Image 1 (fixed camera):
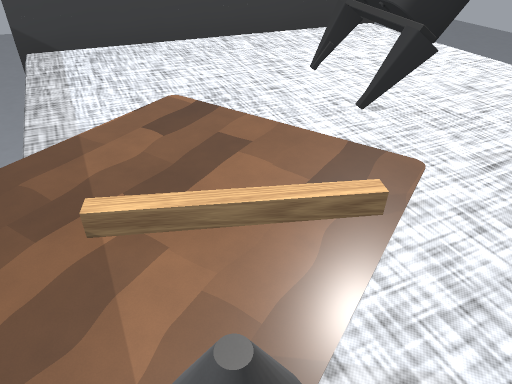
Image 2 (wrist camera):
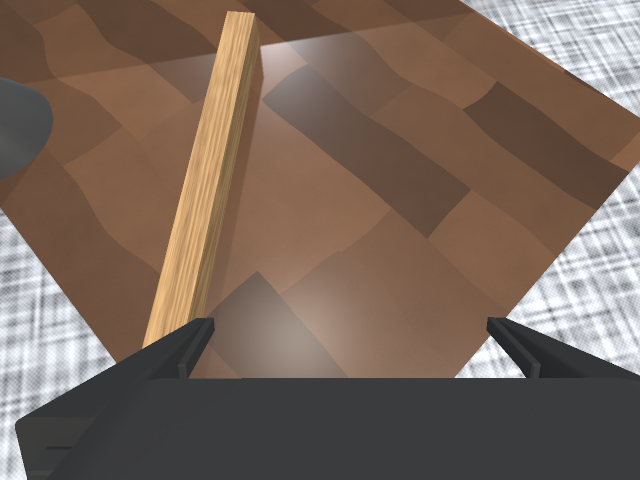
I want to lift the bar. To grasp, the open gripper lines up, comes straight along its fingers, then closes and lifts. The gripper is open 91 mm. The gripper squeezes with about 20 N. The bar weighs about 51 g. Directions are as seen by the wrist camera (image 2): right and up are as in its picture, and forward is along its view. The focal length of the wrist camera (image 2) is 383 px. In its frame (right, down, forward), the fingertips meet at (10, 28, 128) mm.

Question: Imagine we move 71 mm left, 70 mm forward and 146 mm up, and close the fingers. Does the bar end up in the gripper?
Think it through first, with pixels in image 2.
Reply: Open fingertips: (113, 11) and (289, 11)
Their height above the table: 58 mm
Way in: clear.
Between the pads: nothing. They close 42 mm short of it.
Answer: No.

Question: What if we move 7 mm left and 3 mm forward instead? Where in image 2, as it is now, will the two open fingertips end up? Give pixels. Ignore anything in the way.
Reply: (196, 321) and (460, 321)
